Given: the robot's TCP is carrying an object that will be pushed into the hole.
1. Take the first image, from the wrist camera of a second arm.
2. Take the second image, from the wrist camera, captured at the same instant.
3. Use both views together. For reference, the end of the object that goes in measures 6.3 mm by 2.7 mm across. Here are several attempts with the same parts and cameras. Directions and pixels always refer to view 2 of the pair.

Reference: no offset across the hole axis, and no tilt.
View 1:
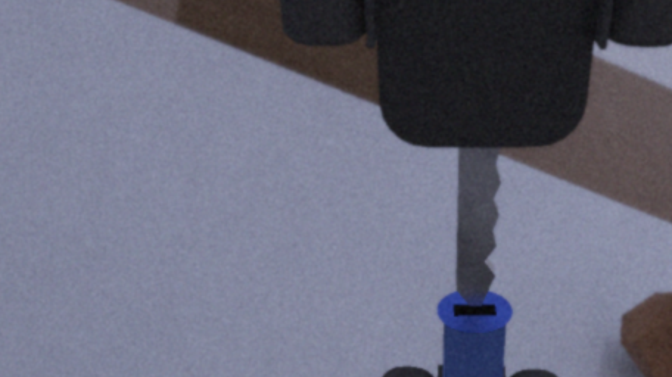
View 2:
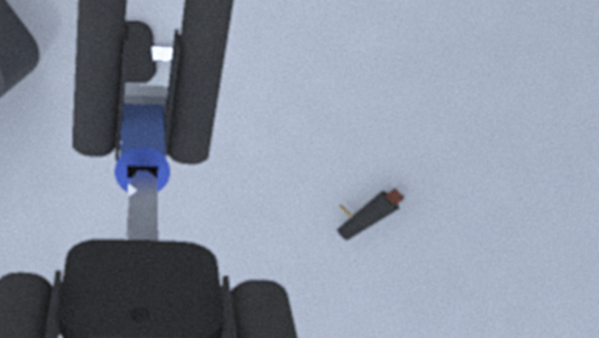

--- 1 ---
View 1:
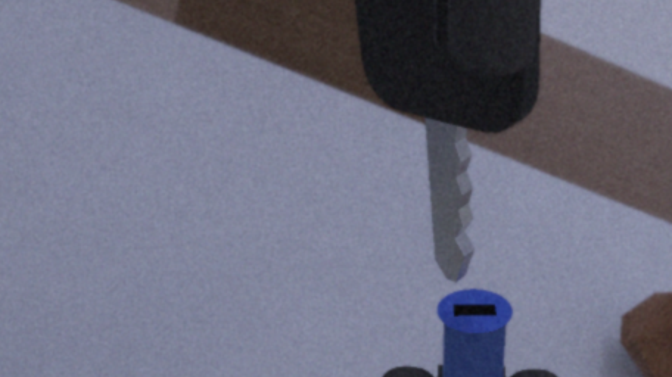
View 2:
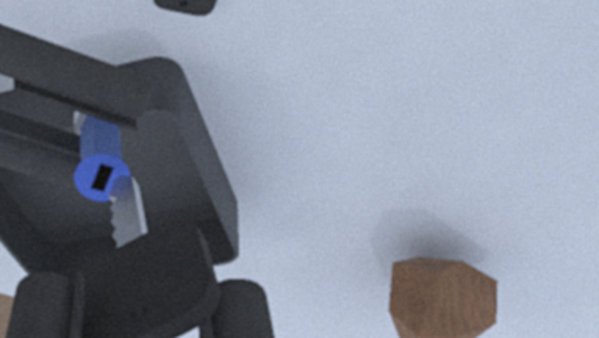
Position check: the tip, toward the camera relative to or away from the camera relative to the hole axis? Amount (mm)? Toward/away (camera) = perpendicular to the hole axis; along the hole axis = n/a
1 mm toward
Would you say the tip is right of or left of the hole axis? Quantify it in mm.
4 mm right
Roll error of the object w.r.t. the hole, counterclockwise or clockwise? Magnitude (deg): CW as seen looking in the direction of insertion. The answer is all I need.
39.4° clockwise
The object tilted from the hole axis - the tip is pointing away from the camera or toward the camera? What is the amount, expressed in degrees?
3.3° away
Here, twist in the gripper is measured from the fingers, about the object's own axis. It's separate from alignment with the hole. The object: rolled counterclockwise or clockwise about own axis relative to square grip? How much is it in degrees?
31.6° counterclockwise
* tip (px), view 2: x=121, y=181
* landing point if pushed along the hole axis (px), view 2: x=120, y=171
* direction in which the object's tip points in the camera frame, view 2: [-0.08, -0.54, 0.84]

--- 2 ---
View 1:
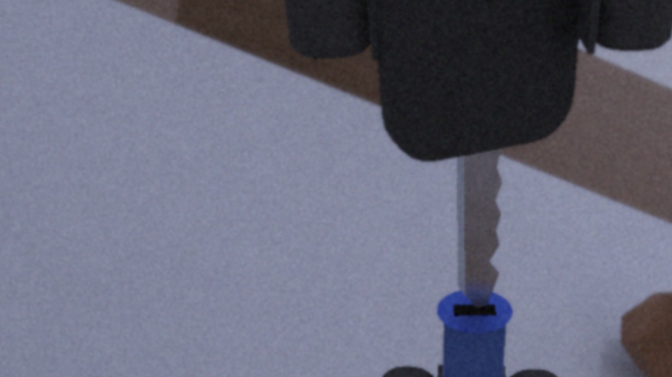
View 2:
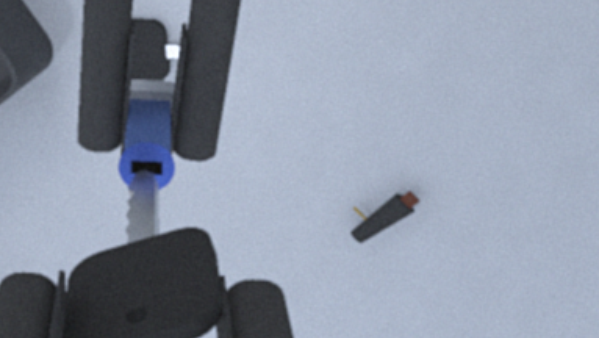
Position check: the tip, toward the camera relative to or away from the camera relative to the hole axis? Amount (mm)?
2 mm away
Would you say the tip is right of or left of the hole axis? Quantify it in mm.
1 mm left
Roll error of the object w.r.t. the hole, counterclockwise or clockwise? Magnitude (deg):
21.4° counterclockwise
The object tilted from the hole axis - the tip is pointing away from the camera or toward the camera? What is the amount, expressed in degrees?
0.1° toward
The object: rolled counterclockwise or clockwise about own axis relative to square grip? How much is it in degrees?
21.4° counterclockwise
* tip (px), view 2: x=142, y=176
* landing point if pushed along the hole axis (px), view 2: x=142, y=176
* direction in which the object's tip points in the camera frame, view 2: [0.02, -0.56, 0.83]

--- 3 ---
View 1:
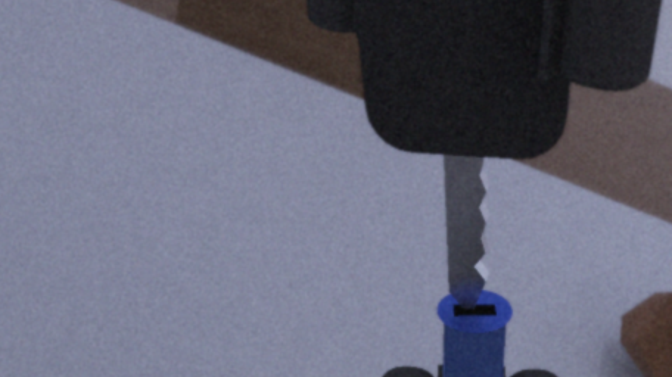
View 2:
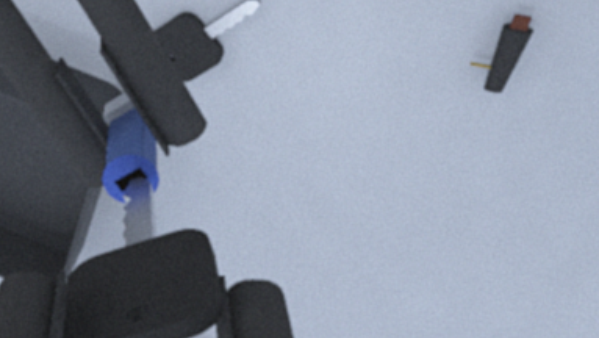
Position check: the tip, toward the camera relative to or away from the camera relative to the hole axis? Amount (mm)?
1 mm away
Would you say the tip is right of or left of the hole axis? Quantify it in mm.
1 mm right
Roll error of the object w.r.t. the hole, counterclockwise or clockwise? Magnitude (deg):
13.4° clockwise
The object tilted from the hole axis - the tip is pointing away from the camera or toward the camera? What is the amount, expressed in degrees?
2.6° away
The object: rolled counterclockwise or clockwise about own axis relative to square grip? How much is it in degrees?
21.3° counterclockwise
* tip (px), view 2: x=137, y=184
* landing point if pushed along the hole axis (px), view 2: x=137, y=183
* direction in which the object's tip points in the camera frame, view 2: [0.00, -0.52, 0.85]
